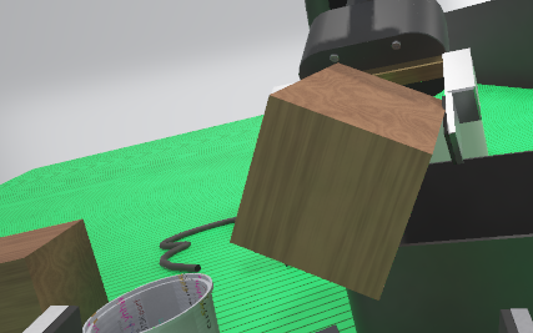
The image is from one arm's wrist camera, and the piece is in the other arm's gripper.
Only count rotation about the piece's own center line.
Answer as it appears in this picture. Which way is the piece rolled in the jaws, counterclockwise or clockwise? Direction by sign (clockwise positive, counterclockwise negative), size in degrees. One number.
30
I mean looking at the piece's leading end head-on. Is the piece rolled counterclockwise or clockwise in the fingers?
Clockwise
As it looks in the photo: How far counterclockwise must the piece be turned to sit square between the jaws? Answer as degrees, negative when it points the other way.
30
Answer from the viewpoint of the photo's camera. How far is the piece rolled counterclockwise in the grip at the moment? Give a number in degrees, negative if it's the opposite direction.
-30
